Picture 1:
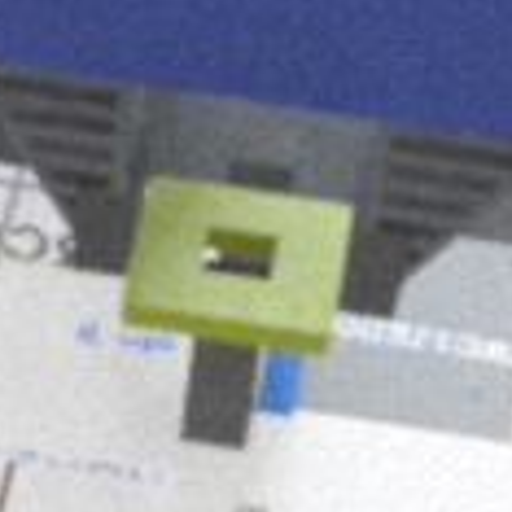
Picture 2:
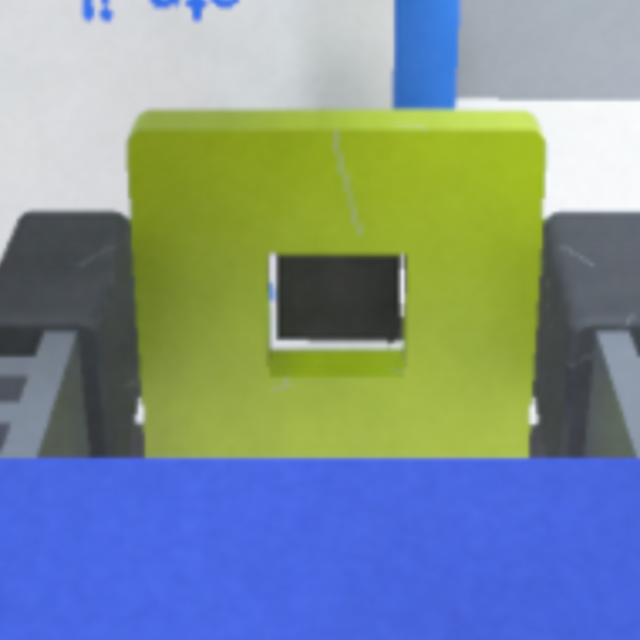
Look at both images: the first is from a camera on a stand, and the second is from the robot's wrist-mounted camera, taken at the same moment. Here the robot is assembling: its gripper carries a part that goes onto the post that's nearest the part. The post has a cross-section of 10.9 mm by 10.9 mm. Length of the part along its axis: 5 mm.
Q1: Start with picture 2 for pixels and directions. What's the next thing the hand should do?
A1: It's lined up and straight, so push it straight on.
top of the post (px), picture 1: (235,284)
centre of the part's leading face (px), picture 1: (235,277)
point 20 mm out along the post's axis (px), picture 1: (249,184)
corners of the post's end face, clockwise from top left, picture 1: (206,258), (273,268), (265,311), (197,300)
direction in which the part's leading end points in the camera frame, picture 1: [-0.05, 0.72, 0.69]
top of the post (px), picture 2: (338,286)
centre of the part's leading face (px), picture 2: (336,290)
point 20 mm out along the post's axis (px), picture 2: (338,407)
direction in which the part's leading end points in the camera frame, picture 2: [0.00, -0.41, 0.91]
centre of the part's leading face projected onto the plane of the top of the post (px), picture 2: (336,283)
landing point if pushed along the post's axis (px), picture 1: (235,283)

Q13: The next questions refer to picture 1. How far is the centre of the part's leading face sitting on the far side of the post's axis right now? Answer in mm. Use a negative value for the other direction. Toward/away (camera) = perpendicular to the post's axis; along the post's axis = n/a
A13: 0

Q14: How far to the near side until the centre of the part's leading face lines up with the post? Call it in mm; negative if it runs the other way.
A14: 0
